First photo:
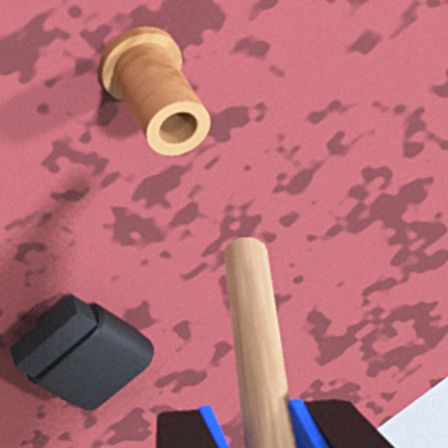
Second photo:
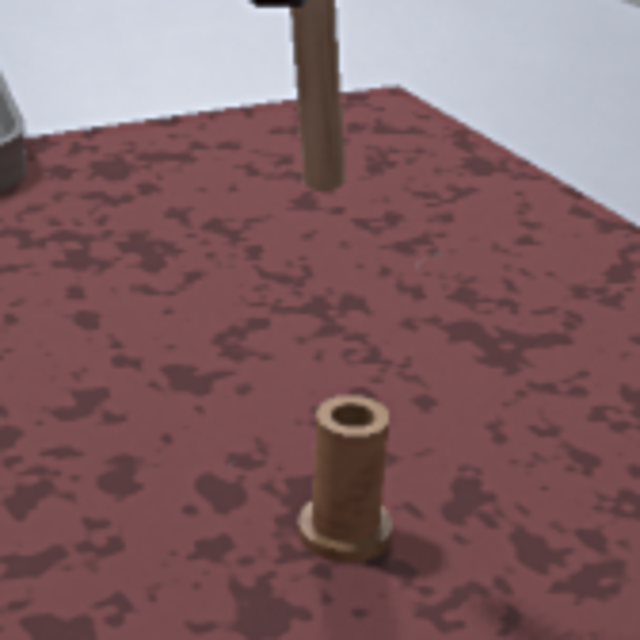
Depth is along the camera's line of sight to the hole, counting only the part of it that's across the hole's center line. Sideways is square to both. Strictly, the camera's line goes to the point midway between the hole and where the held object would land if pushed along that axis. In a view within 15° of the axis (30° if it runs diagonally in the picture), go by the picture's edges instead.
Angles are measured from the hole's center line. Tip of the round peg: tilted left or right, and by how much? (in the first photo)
Right by 14.2°
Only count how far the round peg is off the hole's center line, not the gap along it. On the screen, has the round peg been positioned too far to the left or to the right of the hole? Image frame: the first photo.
It has been positioned too far to the left.
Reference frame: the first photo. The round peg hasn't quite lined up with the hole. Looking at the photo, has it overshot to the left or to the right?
It has overshot to the left.
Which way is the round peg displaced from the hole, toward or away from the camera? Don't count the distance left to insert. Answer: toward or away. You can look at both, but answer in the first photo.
toward
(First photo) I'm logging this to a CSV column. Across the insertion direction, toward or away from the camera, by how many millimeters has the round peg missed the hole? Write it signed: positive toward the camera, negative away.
6.8
